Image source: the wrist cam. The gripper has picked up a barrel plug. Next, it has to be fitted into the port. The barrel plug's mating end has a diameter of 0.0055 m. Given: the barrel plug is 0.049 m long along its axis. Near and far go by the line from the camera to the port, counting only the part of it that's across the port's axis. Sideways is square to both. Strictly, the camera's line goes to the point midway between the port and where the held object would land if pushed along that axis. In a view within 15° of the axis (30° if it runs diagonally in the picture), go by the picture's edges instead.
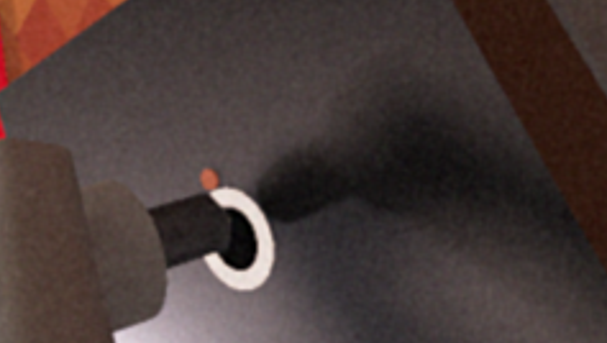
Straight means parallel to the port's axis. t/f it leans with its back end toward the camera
false
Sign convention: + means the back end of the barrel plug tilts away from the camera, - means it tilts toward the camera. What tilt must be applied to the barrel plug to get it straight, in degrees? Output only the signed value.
-11
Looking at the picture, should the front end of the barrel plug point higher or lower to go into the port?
lower
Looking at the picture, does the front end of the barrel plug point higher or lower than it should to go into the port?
higher
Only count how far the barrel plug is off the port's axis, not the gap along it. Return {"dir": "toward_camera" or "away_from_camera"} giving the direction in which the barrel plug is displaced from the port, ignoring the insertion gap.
{"dir": "toward_camera"}
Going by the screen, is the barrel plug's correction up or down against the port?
The correction is down on the screen.
